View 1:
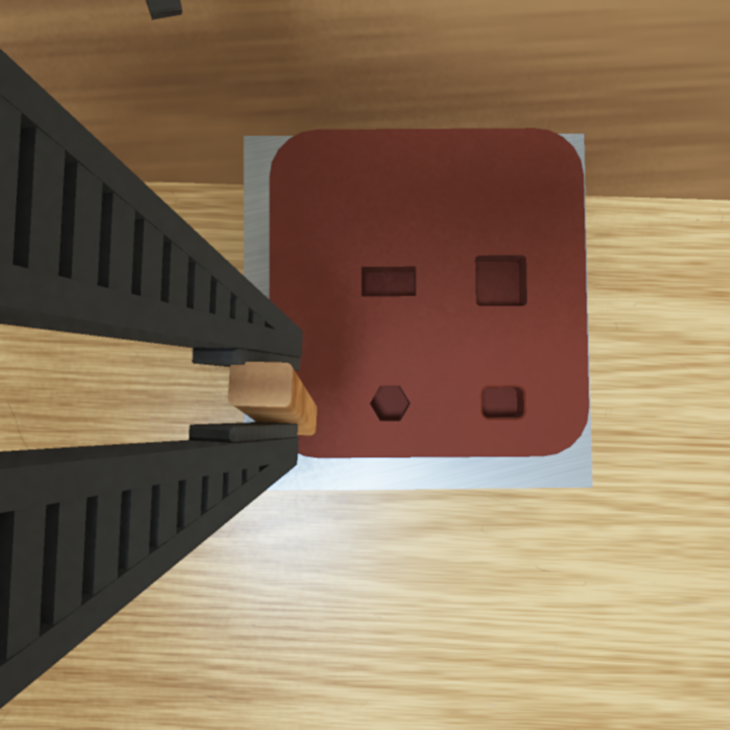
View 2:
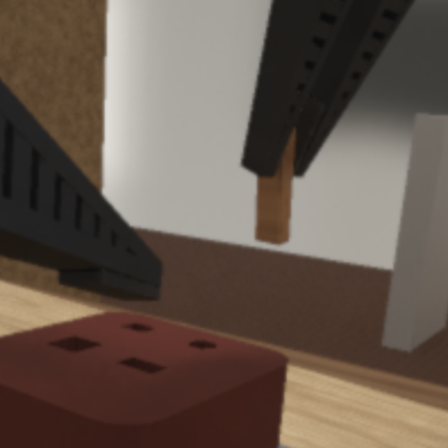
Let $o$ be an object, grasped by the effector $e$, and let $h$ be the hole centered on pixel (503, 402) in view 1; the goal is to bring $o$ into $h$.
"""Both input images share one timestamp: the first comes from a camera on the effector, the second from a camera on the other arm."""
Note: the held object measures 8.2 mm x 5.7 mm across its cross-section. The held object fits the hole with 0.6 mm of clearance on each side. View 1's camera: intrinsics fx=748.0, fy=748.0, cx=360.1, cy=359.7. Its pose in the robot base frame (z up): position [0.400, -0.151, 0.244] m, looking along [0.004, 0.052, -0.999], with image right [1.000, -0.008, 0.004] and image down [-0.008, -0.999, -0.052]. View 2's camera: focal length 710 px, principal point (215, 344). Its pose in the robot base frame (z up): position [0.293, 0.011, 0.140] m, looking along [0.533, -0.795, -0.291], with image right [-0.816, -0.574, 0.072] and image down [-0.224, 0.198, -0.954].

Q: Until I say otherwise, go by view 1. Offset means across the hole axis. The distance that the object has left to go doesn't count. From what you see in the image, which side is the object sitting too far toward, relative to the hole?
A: The left

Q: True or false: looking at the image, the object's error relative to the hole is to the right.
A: False

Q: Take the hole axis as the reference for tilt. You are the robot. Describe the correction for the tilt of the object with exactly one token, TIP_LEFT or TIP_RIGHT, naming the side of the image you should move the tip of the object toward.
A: TIP_LEFT

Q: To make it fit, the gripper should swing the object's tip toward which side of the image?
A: Left

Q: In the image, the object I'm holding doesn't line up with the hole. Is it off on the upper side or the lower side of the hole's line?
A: lower

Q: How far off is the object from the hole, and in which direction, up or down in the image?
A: 2.7 mm down

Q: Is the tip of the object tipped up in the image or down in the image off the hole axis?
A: Down

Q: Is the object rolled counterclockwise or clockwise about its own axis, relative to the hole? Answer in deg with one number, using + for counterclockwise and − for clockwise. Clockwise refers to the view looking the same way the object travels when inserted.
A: -2

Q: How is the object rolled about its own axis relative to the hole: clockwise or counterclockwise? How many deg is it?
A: Clockwise, 2°
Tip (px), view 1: (293, 418)
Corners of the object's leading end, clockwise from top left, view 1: (271, 401), (317, 403), (315, 435), (269, 434)
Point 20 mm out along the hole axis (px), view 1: (523, 403)
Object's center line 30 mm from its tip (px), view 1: (267, 391)
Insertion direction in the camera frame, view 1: [0.00, 0.05, 1.00]
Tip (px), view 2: (271, 240)
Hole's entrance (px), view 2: (138, 326)
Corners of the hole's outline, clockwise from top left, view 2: (119, 325), (134, 321), (156, 328), (142, 332)
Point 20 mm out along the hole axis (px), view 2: (140, 263)
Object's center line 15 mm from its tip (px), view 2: (274, 184)
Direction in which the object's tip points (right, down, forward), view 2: [-0.01, 0.91, 0.42]
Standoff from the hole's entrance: 33.4 mm
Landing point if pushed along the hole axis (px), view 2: (260, 357)
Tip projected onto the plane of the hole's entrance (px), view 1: (306, 414)
